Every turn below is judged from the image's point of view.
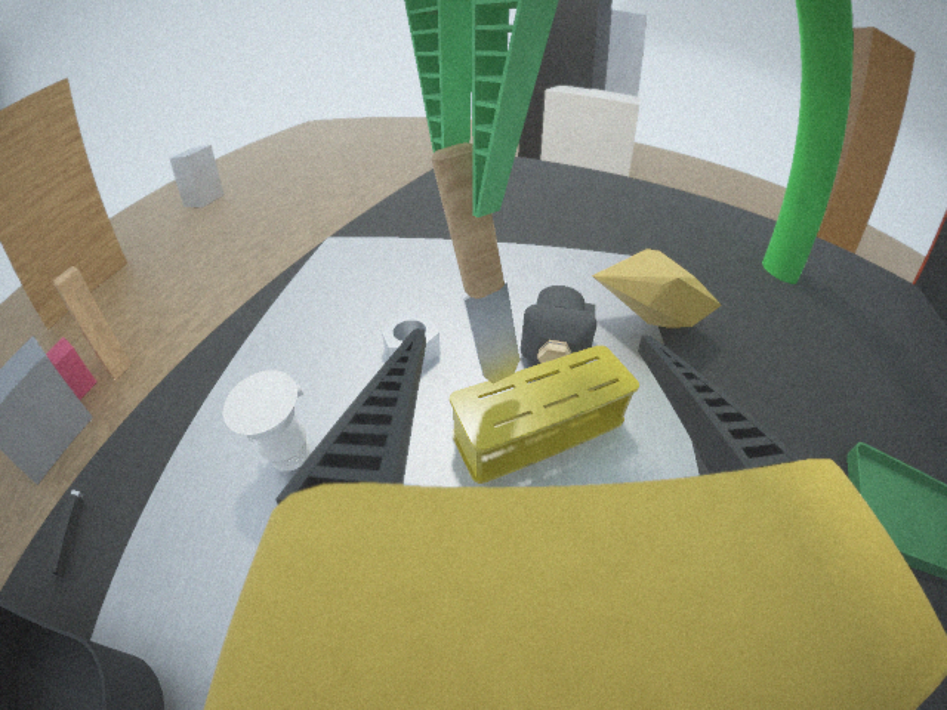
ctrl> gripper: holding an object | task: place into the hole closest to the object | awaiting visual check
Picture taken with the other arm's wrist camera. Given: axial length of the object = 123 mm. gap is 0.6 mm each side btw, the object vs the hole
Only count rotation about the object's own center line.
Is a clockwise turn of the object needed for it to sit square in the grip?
no
